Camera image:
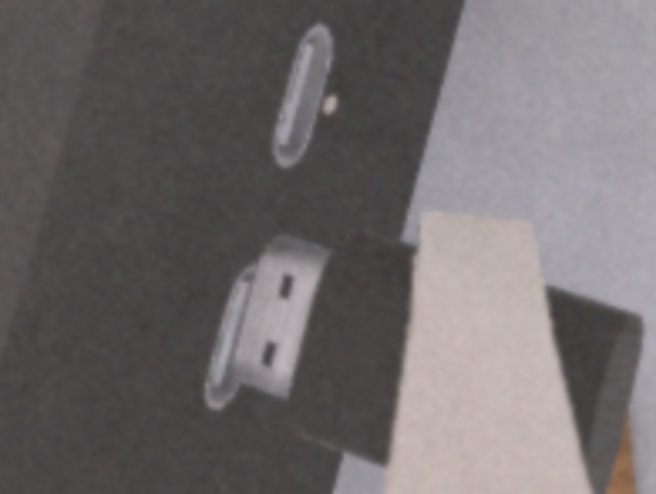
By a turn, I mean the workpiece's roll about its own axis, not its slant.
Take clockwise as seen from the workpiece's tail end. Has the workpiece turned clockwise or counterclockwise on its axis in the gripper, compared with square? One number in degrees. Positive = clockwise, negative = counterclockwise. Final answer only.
20.3

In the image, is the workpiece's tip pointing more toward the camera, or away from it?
Away

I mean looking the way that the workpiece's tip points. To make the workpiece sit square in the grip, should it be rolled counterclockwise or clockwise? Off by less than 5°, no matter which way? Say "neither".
Counterclockwise

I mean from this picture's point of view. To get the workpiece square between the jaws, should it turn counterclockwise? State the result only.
Yes
